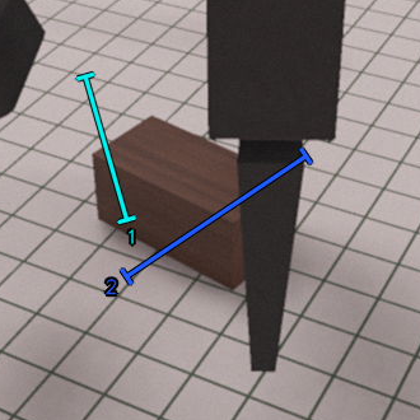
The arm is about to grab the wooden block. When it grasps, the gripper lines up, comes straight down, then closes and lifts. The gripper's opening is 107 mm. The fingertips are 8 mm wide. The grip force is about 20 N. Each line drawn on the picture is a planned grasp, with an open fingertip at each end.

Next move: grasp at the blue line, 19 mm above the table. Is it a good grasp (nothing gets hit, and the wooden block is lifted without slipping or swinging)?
Yes
